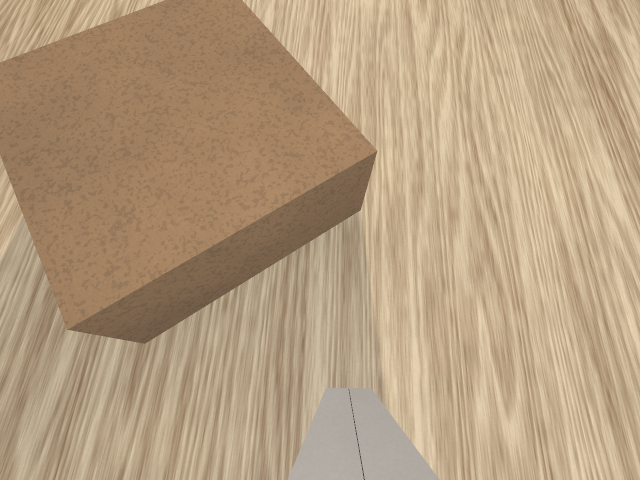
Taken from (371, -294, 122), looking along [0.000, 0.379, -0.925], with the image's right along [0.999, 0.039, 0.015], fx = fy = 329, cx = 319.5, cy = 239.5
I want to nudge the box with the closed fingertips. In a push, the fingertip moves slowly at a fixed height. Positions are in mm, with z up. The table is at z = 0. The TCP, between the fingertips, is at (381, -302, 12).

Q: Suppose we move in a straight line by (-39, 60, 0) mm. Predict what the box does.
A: It slides along with almost no turn.
